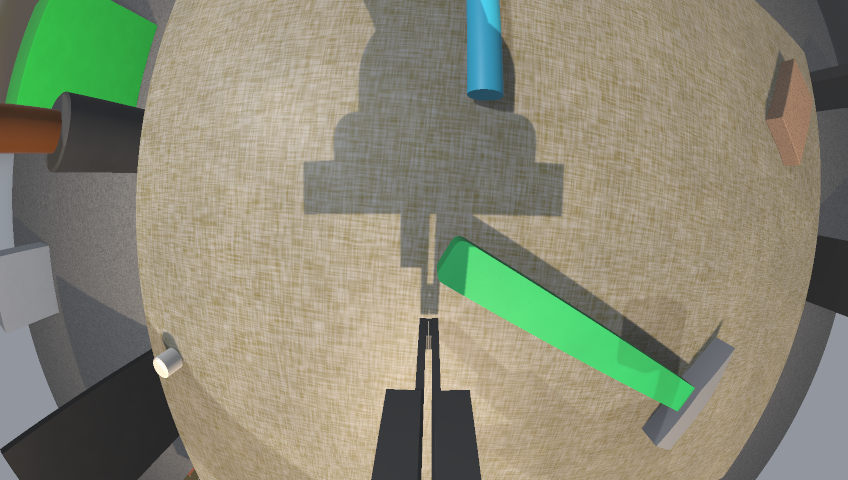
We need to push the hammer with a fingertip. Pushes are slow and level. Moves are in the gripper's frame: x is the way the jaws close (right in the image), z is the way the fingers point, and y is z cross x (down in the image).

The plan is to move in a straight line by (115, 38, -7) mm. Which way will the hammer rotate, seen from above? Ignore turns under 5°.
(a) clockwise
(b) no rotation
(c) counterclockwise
b

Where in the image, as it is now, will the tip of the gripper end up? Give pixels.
(601, 370)
